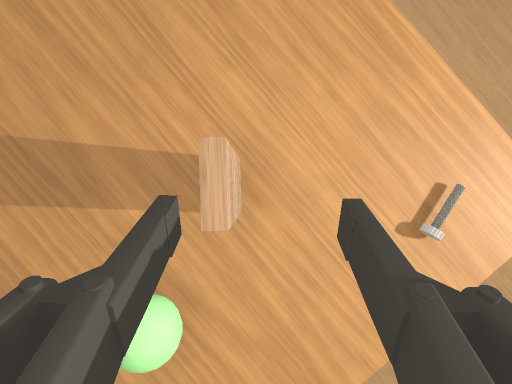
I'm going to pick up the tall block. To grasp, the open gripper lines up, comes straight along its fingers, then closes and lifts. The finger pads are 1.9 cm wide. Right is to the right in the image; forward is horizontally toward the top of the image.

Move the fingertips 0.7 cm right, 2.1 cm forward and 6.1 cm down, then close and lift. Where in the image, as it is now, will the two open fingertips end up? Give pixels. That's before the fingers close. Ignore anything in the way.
[217, 173] and [325, 175]

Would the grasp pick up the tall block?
No

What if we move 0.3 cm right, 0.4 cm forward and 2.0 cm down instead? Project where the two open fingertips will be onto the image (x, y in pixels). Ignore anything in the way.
[196, 203] and [334, 206]

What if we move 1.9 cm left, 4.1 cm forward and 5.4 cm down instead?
[172, 138] and [284, 139]
